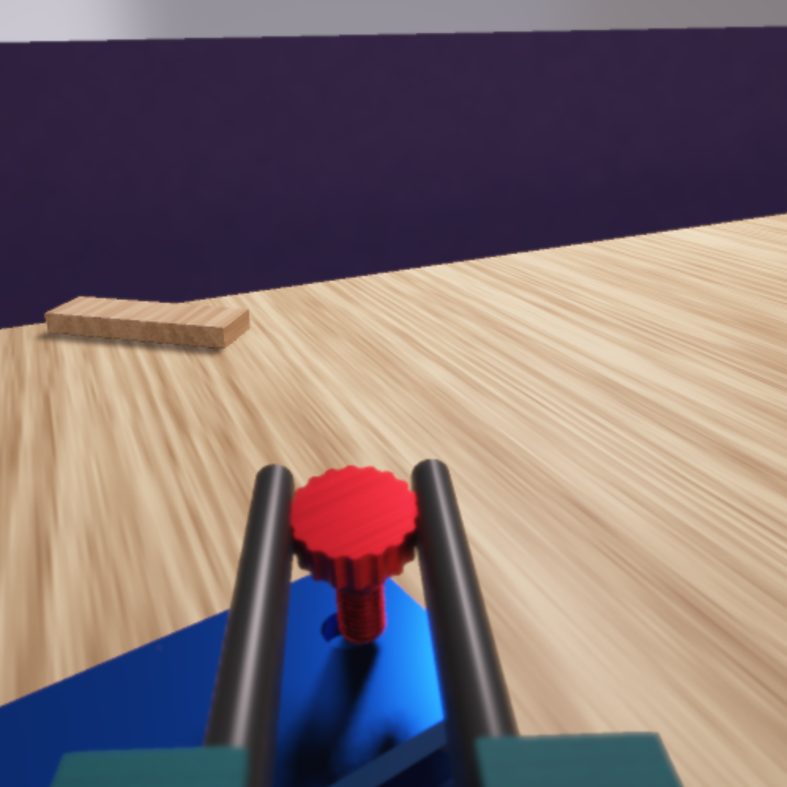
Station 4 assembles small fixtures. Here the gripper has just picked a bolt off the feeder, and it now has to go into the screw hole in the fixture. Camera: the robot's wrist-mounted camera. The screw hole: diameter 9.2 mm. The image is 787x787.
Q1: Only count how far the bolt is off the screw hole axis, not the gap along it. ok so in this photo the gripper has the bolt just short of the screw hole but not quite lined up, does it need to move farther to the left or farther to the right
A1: farther to the left
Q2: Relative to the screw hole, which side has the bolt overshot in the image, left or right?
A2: Right
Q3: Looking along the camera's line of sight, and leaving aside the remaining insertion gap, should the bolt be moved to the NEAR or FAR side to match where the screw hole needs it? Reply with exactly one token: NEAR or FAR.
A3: FAR
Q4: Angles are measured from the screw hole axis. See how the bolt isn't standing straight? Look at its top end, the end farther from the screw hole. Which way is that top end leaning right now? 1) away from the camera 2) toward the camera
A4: 2
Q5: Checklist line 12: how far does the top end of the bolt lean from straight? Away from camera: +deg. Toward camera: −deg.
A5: -10°
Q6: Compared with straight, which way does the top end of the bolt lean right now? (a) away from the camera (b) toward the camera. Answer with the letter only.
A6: b
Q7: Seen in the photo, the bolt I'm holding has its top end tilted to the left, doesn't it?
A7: Yes
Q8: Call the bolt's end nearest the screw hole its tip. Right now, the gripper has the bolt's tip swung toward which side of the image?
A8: Right
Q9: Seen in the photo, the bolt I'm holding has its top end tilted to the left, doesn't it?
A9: Yes
